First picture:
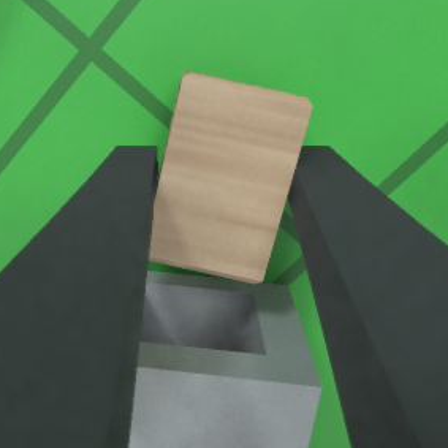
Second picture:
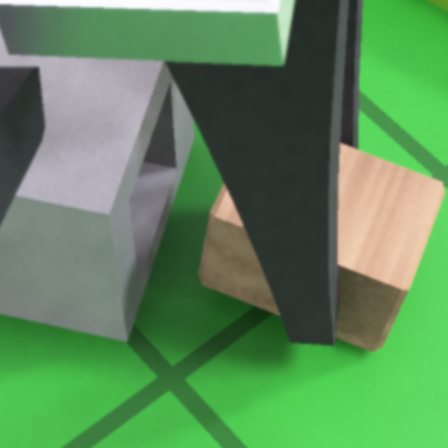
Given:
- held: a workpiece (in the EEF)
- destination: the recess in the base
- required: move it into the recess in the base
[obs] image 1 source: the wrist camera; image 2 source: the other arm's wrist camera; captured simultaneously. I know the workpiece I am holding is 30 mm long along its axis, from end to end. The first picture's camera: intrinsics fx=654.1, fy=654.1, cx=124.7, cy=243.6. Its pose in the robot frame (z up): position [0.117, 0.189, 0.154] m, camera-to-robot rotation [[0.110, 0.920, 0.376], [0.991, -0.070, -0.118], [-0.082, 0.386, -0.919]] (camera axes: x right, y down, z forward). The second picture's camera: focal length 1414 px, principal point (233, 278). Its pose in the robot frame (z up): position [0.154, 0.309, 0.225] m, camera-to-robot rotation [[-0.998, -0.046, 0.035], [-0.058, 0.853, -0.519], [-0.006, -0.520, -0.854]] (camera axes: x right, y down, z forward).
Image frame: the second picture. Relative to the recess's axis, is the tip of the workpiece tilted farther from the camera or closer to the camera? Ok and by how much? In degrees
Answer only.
Closer, 2°
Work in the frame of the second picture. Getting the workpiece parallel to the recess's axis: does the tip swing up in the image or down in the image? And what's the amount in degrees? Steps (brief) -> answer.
Tip at (225, 198)
30 mm back along its center line: (411, 270)
If it were straight, that would be at (421, 237)
The difference has a component of 33.9 px down in the image
At about 6.71 px/mm, that's 33.9 / 6.71 = 5.1 mm
Its tail end leans asin(5.1 / 30) = 10° that way, so its tip points up in the image
Answer: Down, 10°
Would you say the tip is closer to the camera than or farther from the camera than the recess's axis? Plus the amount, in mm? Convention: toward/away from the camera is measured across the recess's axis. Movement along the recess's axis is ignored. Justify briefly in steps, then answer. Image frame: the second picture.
The second picture: tip at (225, 198), recess at (154, 183)
The first picture: tip at (198, 256), recess at (197, 315)
Let g be the gap along the axis, d the offset away from the second picture's camera, and s the offset downward in the second picture
s ≈ 0.0 mm
In the second picture it looks 11.0 mm out along the axis: 0.98 g + 0.2 d = 11.0
In the first picture it looks -1.2 mm across the axis (right is positive): -0.62 d + 0.78 s = -1.2
Solving: g = 10.8 mm, d = 1.9 mm
Answer: Farther, 1.9 mm
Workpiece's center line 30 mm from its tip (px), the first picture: (242, 84)
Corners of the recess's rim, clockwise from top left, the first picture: (140, 281), (253, 293), (266, 355), (132, 340)
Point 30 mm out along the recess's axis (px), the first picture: (219, 153)
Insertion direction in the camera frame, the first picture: [-0.08, 0.92, 0.39]
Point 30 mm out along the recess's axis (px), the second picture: (349, 223)
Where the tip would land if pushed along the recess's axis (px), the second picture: (156, 184)
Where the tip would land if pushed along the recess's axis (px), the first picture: (191, 310)
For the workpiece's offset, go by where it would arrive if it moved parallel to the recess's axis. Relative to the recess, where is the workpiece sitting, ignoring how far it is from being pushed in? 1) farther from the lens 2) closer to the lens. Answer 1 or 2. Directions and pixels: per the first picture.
1
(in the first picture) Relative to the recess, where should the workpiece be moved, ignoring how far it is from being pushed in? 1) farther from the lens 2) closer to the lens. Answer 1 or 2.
2
